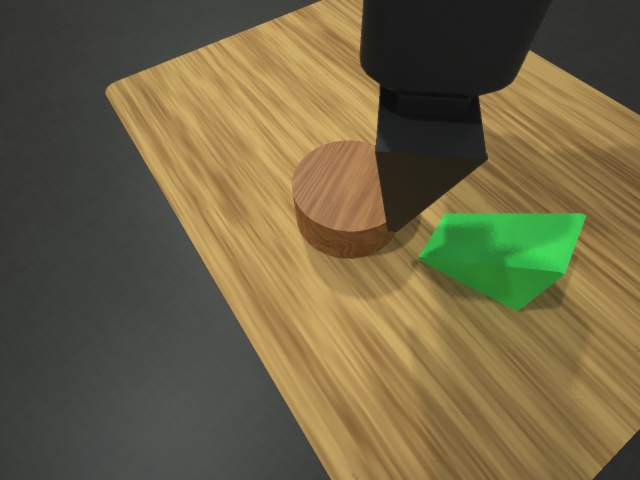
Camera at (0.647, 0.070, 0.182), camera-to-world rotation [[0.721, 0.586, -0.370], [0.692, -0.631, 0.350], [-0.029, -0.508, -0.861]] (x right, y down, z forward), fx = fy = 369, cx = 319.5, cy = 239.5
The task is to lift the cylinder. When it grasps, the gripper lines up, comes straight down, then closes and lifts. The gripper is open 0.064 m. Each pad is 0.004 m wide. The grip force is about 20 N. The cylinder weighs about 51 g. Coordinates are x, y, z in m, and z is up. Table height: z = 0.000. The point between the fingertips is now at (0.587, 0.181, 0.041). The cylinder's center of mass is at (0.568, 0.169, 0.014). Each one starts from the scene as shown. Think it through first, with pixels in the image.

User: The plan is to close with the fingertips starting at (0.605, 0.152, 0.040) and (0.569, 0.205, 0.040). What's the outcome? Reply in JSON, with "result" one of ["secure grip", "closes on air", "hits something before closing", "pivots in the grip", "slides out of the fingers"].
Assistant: Open fingertips: (385, 230) and (396, 130)
Their height above the table: 0.040 m
Way in: clear.
Between the pads: nothing. They close 0.011 m short of it.
Answer: {"result": "closes on air"}

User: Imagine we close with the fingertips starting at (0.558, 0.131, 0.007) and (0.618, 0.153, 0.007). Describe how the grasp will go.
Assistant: Open fingertips: (288, 236) and (400, 276)
Their height above the table: 0.007 m
Way in: clear.
The fingers overlap it by 0.022 m from their tips.
They only catch its edge, so the first finger pushes it aside.
Answer: A finger catches its edge, and pushes it aside.
